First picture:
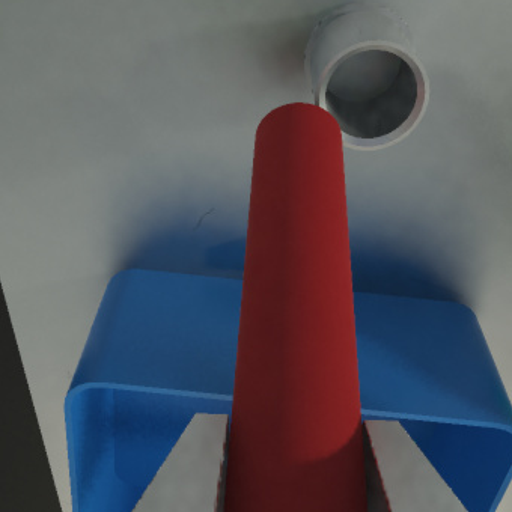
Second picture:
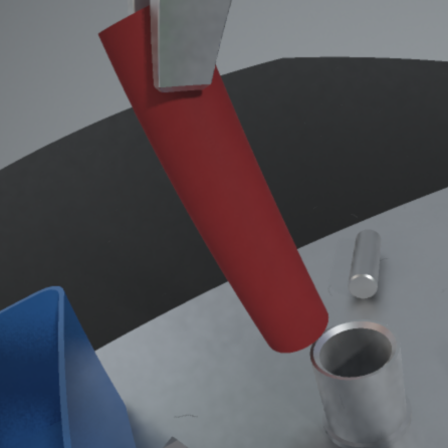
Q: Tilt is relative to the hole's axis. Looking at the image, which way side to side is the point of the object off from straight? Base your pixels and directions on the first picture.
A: Right
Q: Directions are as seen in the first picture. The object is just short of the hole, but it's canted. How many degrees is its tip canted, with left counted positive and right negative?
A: -4°
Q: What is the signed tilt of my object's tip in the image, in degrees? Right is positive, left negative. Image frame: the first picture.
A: 4°
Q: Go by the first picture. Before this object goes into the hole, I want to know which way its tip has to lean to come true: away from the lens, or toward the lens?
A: Away from the lens
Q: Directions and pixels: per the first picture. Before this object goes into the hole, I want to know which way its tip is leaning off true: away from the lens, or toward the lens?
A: Toward the lens
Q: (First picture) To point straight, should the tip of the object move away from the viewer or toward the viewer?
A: away
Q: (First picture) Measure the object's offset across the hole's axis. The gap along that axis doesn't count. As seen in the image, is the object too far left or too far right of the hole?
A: Too far left
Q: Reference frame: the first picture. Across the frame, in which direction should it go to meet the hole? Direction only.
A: right
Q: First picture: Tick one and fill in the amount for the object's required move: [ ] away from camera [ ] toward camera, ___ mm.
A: Toward camera, 6 mm
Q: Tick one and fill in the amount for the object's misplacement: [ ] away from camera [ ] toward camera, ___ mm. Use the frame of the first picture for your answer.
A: Away from camera, 6 mm
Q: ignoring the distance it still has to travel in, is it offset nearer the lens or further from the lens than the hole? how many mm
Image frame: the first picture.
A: further from the lens, 6 mm
